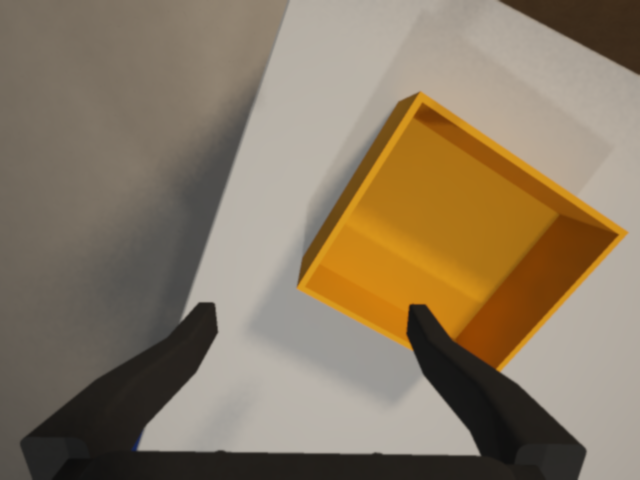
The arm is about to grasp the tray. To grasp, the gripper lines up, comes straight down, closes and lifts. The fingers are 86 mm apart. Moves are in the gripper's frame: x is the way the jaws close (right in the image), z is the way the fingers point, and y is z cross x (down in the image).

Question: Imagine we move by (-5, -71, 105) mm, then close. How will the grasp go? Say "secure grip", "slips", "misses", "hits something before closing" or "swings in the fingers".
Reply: hits something before closing
